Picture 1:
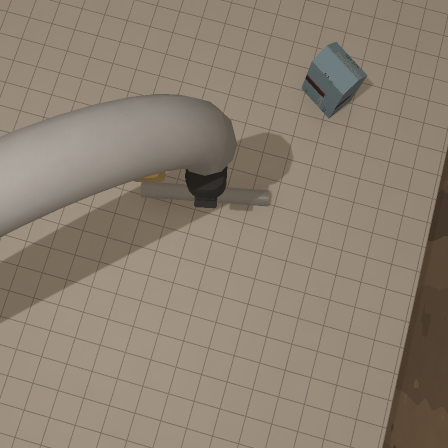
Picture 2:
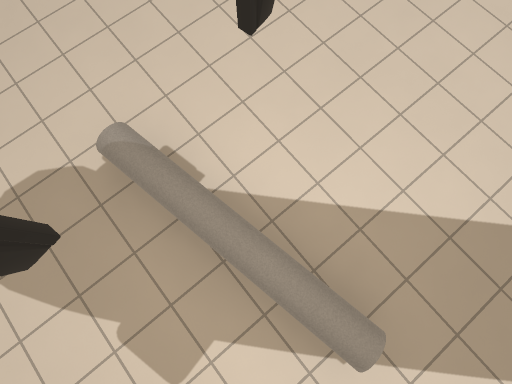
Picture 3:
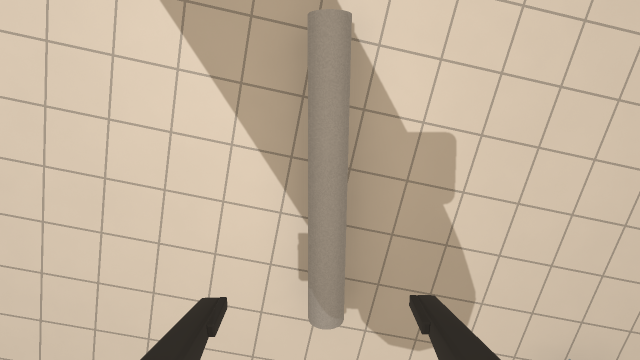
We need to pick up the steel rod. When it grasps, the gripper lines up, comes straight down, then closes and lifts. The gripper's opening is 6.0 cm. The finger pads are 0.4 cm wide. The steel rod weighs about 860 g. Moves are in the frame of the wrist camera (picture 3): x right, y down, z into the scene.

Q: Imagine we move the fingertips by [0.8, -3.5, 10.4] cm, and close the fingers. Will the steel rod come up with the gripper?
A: No.

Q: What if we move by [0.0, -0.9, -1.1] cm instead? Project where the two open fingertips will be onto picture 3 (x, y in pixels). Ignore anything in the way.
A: [217, 285] and [418, 283]

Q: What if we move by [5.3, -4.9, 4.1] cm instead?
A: [369, 161] and [501, 160]

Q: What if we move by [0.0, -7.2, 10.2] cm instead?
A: [271, 130] and [366, 129]

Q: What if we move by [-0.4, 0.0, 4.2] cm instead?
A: [242, 268] and [374, 267]

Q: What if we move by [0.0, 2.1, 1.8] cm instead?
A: [240, 338] and [396, 337]

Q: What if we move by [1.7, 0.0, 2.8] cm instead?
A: [287, 277] and [432, 275]

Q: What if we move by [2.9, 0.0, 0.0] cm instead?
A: [314, 301] and [495, 299]
